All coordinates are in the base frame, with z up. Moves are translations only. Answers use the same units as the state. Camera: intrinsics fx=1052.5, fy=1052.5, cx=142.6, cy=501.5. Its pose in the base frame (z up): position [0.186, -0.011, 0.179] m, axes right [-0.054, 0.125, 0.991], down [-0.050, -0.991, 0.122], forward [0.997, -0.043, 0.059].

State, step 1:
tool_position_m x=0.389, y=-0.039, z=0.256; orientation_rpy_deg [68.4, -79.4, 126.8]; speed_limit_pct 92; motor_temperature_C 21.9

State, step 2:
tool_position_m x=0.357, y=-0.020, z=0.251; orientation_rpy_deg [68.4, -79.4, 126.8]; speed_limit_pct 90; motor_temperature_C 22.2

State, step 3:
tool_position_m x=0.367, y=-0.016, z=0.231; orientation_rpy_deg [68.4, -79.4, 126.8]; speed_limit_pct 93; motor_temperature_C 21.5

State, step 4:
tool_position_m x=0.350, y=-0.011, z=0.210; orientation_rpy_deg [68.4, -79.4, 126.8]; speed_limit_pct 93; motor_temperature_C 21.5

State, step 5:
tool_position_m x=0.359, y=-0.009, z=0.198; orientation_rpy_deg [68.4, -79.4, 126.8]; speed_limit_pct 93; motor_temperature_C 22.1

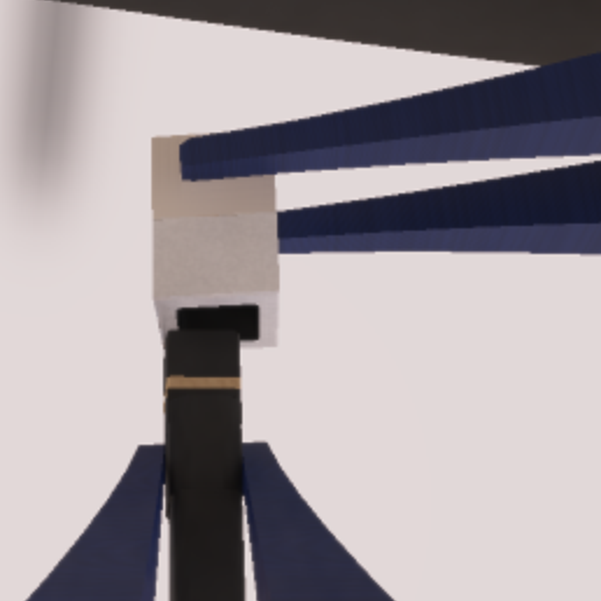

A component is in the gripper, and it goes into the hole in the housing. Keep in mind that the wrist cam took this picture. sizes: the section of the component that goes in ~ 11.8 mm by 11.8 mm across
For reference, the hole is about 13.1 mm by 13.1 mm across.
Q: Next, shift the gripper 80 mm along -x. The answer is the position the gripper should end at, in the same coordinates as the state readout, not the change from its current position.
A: x=0.279, y=-0.009, z=0.198
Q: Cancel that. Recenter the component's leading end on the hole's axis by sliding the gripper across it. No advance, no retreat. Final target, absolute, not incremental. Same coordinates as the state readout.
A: x=0.352, y=-0.006, z=0.200
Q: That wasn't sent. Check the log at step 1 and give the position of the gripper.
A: x=0.389, y=-0.039, z=0.256
